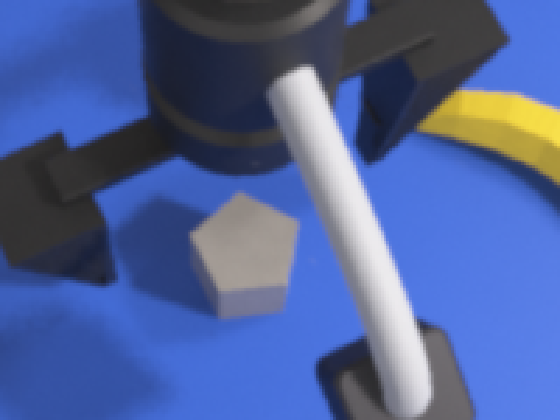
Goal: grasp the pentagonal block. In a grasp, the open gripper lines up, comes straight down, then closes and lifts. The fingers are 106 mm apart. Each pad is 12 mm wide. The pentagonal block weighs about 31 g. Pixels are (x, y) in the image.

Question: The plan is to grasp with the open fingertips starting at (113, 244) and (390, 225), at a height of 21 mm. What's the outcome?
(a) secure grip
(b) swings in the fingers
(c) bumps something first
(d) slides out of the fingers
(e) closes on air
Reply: a
